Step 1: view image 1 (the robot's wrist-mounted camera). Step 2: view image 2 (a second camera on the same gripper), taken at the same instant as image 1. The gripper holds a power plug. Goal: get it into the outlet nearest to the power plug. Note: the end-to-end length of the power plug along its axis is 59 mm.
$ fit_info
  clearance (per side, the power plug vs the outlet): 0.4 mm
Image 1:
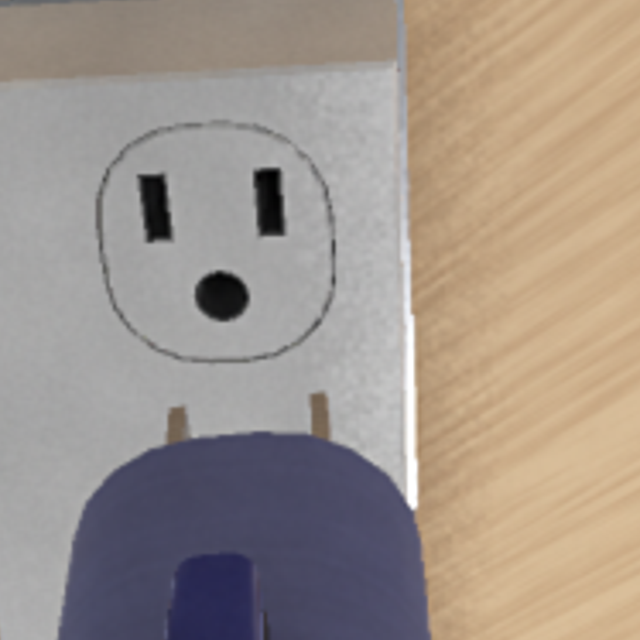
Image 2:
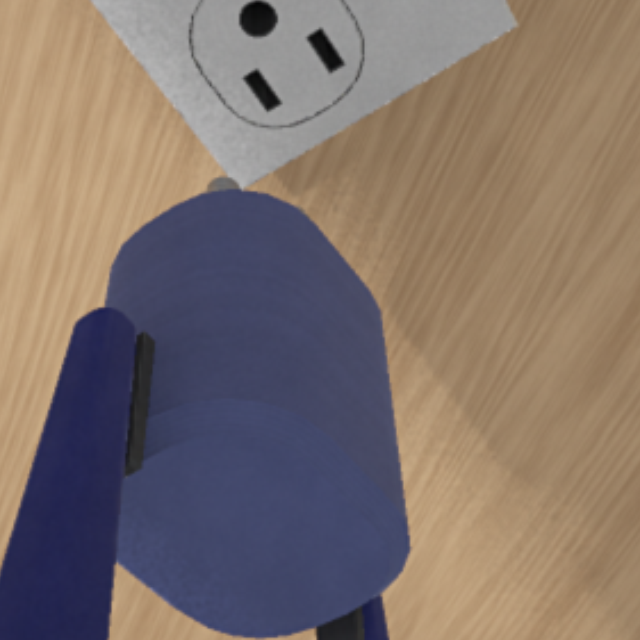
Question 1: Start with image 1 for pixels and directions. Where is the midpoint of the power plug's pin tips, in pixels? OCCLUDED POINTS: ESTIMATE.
[259, 475]
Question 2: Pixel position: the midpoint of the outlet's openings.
[217, 248]
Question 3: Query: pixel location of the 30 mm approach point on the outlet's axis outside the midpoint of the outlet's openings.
[196, 385]
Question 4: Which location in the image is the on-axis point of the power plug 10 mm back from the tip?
[258, 538]
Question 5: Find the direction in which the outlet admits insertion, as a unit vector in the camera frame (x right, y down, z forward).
[0.04, -0.67, 0.74]
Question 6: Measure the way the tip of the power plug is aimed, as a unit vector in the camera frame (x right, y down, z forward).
[0.00, -0.67, 0.74]
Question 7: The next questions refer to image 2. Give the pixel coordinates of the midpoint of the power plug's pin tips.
[249, 219]
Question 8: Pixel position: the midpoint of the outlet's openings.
[277, 47]
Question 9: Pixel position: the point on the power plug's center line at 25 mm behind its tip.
[247, 332]
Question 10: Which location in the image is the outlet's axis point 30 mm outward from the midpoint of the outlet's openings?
[287, 135]
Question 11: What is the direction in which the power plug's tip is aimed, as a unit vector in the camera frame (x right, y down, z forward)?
[0.00, -0.67, 0.74]
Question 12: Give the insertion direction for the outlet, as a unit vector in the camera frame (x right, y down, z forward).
[-0.04, -0.66, 0.75]
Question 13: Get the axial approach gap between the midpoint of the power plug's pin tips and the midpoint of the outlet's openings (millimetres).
46
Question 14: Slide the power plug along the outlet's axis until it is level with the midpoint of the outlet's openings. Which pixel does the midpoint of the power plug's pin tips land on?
[241, 69]
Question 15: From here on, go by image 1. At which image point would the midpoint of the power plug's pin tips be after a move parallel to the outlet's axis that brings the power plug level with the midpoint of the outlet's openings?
[280, 247]
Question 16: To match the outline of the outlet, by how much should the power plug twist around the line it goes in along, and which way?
Clockwise, 3°.
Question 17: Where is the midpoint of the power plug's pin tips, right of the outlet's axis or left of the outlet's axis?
right
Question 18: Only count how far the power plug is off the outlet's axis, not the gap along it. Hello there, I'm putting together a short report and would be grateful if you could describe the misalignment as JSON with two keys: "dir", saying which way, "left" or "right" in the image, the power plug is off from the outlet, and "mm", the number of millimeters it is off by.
{"dir": "right", "mm": 7}
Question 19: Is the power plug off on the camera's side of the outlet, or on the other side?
the camera's side
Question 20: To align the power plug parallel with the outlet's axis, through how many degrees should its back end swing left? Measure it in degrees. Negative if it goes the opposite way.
2
